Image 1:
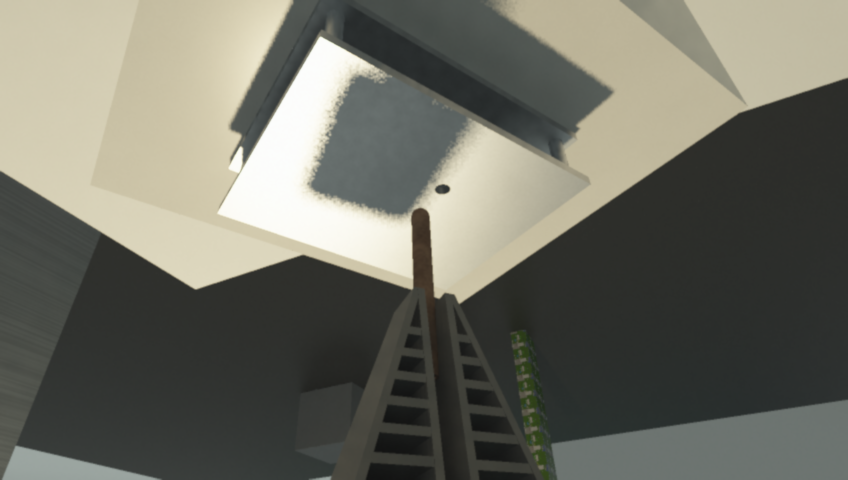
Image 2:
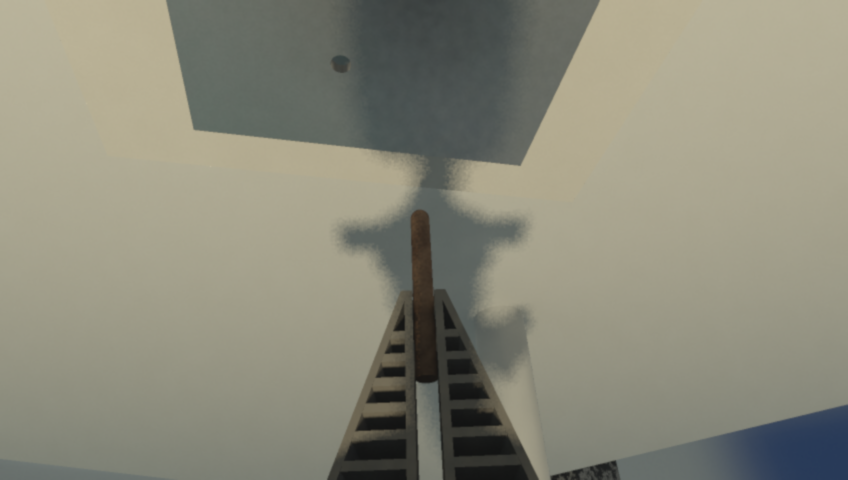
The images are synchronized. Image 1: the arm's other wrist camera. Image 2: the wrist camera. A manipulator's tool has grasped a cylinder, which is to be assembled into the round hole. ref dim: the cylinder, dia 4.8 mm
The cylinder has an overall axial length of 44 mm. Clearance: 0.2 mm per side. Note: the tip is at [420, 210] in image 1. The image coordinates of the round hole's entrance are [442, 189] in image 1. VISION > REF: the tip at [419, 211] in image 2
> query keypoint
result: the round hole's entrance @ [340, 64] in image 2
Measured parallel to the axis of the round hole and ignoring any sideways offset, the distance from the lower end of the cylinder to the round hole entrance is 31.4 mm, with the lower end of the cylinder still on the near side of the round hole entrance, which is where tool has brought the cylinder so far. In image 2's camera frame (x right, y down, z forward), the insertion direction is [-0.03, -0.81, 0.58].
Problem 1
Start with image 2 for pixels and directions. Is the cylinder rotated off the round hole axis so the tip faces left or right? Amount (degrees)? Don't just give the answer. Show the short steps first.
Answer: Tip at [419, 211]
30 mm back along its center line: [424, 316]
If it were straight, that would be at [424, 316]
The difference has a component of 0.0 px right
At about 4.5 px/mm, that's 0.0 / 4.5 = 0.0 mm
Its tail end leans asin(0.0 / 30) = 0° that way
Answer: 0°
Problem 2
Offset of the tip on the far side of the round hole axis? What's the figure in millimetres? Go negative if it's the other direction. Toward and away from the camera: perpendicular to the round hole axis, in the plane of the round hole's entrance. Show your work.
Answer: Image 2: tip at [419, 211], round hole at [340, 64]
Image 1: tip at [420, 210], round hole at [442, 189]
Let g be the gap along the axis, d the offset away from image 2's camera, and s the offset to the right in image 2
s ≈ 20.6 mm
In image 2 it looks 32.6 mm out along the axis: 0.58 g + 0.81 d - 0.1 s = 32.6
In image 1 it looks 4.7 mm out along the axis: 0.75 g - 0.55 d - 0.36 s = 4.7
Solving: g = 31.2 mm, d = 20.5 mm
Answer: 20.5
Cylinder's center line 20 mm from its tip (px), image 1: [423, 276]
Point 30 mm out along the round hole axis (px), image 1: [448, 264]
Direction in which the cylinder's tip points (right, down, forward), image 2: [-0.03, -0.81, 0.58]
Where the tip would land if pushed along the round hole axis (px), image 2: [416, 127]
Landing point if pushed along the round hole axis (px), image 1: [416, 125]
